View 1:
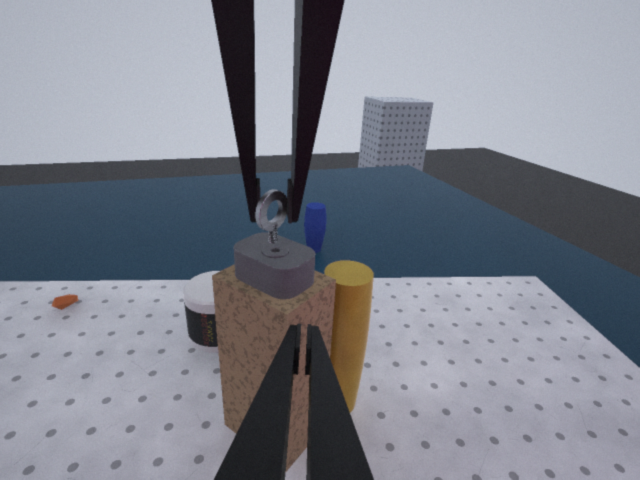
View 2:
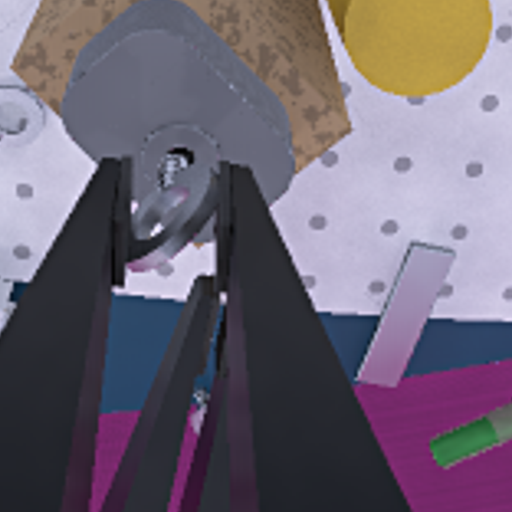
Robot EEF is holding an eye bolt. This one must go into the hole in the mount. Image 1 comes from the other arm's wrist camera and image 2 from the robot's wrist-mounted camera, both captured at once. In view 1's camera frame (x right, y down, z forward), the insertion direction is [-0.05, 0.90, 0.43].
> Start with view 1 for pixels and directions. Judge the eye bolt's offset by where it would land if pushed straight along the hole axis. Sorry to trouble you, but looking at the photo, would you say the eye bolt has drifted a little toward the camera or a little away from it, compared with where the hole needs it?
away
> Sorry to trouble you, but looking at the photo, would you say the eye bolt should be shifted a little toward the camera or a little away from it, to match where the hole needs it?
toward
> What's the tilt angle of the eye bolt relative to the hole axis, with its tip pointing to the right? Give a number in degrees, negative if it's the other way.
1
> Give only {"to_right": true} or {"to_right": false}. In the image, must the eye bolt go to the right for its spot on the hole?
{"to_right": true}
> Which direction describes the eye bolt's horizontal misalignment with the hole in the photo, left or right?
Left
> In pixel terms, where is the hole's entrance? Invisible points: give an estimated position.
[275, 249]
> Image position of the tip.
[273, 241]
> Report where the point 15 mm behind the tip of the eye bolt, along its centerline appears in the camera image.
[272, 216]
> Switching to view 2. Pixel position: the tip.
[173, 164]
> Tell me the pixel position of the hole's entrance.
[180, 161]
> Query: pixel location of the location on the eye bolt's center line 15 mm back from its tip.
[169, 207]
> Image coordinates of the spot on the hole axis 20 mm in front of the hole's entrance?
[176, 215]
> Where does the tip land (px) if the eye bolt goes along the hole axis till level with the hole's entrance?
[174, 154]
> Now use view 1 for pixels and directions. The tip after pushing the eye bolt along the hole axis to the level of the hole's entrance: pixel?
[273, 248]
